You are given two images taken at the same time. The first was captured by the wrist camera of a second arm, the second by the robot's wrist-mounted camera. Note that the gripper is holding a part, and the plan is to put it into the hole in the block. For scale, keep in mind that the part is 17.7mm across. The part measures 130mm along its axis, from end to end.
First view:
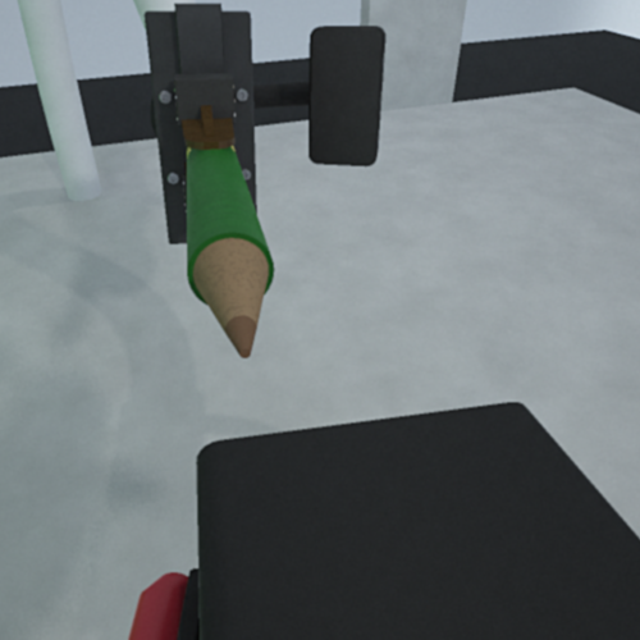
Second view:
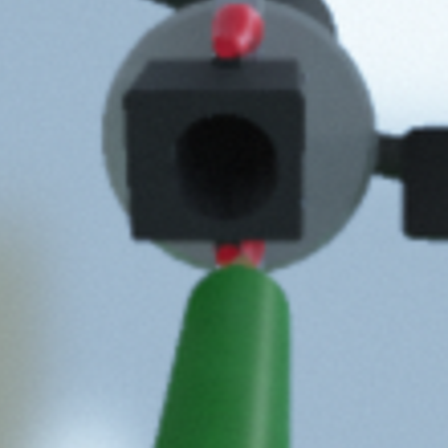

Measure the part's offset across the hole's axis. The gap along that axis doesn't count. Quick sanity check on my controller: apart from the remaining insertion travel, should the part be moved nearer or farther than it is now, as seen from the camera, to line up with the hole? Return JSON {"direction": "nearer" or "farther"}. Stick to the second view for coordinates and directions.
{"direction": "nearer"}
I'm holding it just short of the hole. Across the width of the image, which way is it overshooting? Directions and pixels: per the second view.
To the right.
